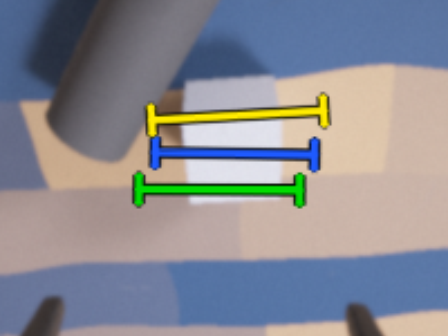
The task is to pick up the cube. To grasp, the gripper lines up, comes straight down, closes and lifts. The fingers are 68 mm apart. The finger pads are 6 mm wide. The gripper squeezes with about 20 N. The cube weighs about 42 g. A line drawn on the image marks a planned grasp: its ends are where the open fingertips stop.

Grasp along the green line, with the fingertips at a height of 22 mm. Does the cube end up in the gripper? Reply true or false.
false
